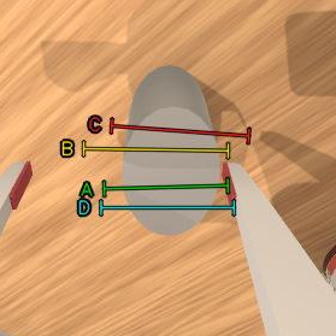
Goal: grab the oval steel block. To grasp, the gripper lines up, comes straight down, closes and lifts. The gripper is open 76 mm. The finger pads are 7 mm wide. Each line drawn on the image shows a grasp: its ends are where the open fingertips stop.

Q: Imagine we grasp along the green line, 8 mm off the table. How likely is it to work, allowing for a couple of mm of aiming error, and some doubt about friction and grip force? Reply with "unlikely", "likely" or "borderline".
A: unlikely
